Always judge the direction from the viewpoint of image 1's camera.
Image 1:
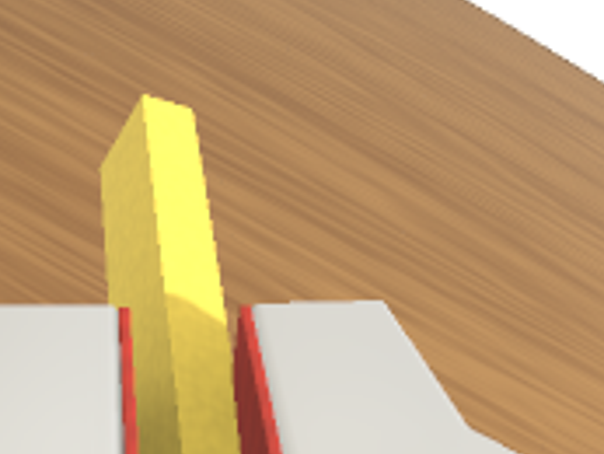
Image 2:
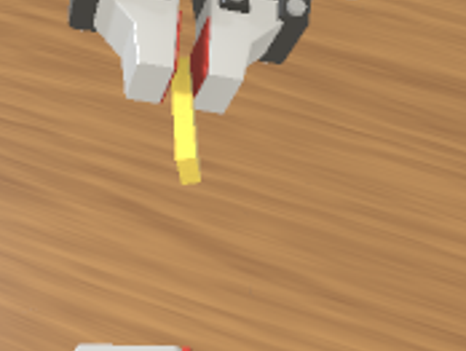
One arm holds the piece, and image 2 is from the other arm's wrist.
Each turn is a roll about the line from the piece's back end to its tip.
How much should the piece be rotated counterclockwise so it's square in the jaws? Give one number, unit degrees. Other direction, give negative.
21.8
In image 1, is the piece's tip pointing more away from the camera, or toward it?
Away
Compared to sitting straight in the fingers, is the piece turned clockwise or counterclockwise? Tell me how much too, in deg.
21.8° clockwise
